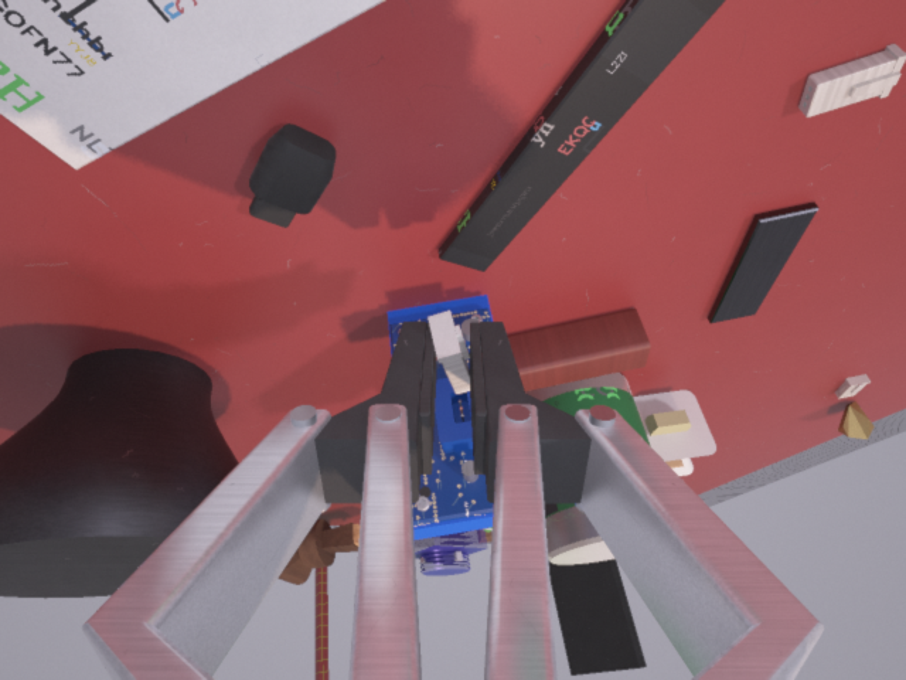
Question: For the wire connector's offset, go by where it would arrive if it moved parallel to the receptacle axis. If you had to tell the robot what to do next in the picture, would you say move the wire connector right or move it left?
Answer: I'd say move it left.
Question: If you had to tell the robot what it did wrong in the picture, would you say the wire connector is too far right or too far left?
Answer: I'd say it's too far right.
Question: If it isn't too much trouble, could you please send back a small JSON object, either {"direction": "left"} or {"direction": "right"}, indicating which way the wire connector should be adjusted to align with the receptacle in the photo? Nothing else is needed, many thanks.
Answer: {"direction": "left"}
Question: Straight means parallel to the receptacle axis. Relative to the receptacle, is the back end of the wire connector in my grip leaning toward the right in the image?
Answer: No
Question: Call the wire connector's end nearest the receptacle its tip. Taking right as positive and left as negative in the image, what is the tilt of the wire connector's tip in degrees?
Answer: 6°
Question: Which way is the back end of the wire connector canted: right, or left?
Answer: It's canted left.
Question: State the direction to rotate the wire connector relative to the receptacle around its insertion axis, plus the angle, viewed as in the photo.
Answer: clockwise, 4°
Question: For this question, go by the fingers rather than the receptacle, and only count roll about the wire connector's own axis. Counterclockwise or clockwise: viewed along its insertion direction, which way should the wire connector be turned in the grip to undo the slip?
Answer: It should be turned clockwise in the grip.
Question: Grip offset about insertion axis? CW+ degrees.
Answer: -12°
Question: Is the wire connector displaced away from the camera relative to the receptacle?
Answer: No
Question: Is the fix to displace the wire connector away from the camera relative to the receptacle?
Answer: Yes
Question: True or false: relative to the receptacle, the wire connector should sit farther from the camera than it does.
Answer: True
